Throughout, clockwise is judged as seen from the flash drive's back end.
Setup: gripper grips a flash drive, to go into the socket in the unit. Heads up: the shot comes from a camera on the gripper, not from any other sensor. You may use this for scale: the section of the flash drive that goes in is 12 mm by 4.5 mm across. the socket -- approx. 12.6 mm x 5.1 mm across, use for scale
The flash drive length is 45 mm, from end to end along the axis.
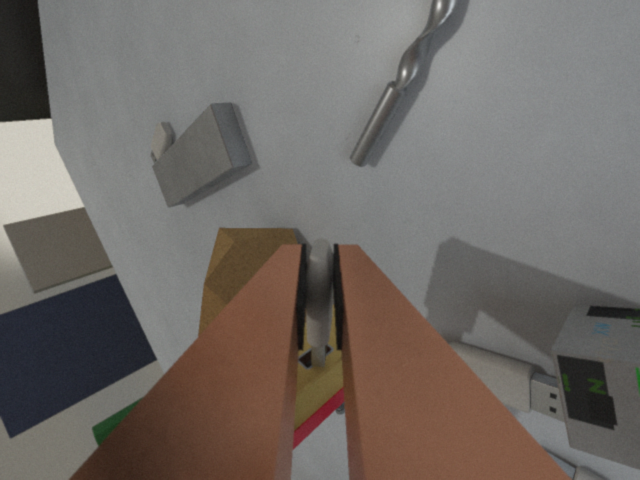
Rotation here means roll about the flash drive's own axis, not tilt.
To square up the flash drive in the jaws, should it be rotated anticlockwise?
Yes

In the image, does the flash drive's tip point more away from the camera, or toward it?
Away
